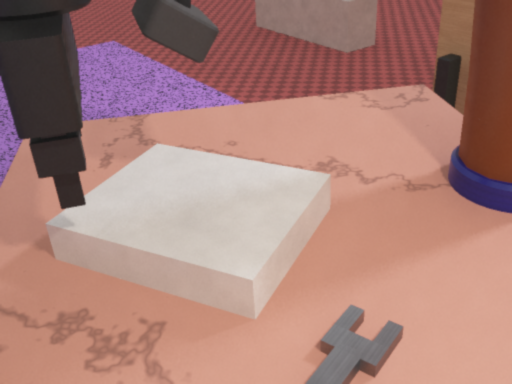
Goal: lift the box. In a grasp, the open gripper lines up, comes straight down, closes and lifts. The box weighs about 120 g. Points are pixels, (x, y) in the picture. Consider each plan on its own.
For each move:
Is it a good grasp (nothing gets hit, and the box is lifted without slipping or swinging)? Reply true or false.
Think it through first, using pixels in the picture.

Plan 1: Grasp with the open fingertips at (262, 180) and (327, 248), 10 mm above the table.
Way in: a finger hits the box at (253, 160).
Answer: false

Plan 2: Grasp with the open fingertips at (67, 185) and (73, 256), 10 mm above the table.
Way in: a finger hits the box at (77, 232).
Answer: false
